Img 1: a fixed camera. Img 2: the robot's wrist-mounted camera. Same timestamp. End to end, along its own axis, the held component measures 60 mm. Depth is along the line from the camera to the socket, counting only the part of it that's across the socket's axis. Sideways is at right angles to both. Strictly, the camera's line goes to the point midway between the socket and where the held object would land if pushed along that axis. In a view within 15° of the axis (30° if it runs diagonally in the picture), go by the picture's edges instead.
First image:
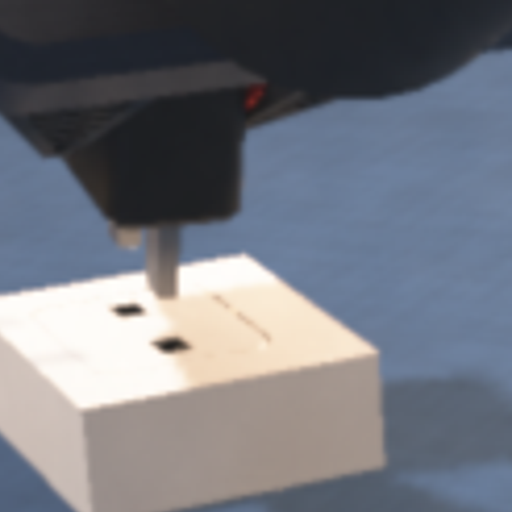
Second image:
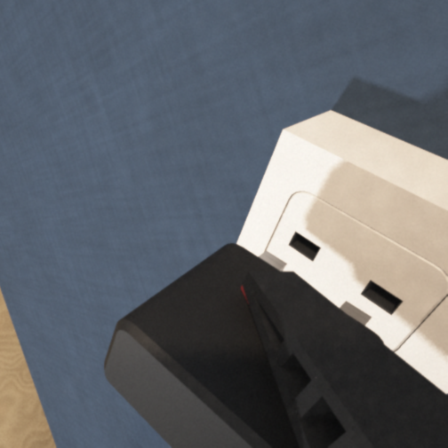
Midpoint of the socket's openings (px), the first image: (149, 327)
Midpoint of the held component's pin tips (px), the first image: (142, 267)
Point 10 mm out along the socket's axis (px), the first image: (144, 273)
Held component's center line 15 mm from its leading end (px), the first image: (144, 188)
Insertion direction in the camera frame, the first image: [0.01, 0.93, 0.38]
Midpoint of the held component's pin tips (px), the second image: (313, 285)
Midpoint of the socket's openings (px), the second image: (340, 270)
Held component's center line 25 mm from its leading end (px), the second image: (264, 331)
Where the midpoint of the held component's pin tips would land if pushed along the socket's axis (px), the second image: (338, 269)
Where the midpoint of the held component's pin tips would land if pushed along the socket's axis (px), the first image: (147, 326)
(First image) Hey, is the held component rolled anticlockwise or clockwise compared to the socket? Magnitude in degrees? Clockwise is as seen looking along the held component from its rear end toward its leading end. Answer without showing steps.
Clockwise, 2°
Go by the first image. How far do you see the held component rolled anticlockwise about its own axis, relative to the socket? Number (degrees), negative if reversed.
-2
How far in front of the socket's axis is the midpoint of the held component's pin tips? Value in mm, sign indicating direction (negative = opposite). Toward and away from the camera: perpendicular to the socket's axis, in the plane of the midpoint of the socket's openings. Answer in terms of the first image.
-0.3
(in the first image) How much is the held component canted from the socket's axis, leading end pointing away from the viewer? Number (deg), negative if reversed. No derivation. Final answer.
+7
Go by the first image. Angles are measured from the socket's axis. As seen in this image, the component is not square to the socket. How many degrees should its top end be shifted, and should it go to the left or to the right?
6 degrees, to the left
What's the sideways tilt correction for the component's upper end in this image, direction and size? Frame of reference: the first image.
Left, 6°
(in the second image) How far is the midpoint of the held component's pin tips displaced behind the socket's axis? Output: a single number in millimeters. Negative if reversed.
+0.3
